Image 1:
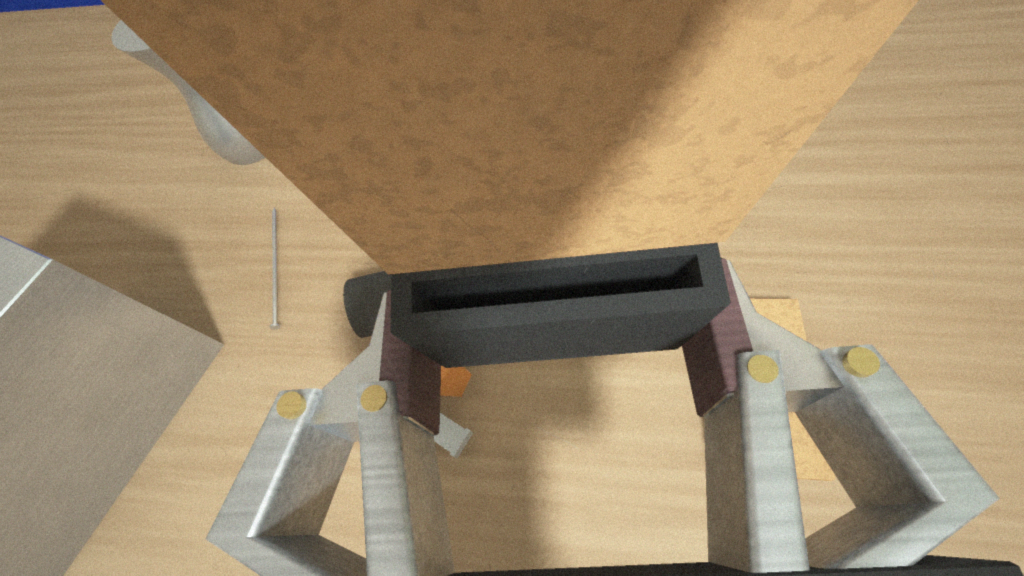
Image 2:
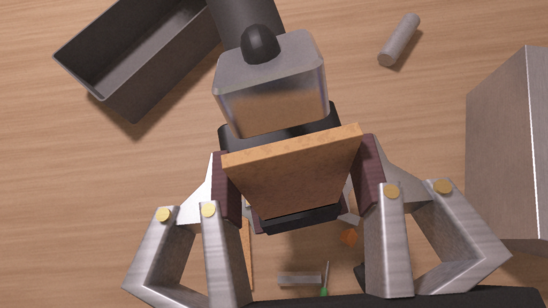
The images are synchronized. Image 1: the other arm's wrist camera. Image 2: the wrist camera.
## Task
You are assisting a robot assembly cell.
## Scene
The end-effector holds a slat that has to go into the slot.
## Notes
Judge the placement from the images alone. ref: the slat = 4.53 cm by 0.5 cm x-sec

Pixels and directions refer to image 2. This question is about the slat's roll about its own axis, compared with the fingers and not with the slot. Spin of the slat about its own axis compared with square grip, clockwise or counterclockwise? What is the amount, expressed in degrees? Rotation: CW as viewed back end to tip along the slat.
counterclockwise, 8°
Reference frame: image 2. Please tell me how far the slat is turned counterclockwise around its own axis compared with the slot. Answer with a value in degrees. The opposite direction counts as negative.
0
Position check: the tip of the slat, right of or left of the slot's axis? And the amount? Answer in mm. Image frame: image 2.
right, 0.2 mm
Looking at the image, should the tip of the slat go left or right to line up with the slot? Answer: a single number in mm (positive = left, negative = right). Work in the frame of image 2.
0.2
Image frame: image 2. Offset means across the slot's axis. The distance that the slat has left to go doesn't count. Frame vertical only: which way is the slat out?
Toward the bottom
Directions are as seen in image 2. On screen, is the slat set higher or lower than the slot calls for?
lower
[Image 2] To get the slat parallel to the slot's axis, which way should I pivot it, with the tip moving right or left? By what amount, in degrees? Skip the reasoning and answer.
0°
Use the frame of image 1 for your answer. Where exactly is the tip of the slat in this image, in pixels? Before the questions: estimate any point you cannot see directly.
(550, 242)
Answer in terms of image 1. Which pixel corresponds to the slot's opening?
(552, 284)
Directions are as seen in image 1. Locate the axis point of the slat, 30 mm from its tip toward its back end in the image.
(538, 83)
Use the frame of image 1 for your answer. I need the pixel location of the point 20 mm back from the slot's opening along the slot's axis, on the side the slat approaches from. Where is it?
(546, 229)
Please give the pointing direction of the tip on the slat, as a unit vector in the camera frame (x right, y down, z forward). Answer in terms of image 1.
[0.11, 0.31, 0.94]
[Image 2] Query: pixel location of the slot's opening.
(299, 208)
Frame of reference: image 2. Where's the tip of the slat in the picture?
(298, 207)
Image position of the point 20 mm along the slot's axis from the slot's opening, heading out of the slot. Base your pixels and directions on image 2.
(298, 199)
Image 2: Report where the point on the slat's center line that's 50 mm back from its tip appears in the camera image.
(294, 176)
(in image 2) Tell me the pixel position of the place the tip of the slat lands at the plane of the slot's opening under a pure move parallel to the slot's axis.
(299, 212)
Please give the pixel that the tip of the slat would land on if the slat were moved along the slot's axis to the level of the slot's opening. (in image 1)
(552, 271)
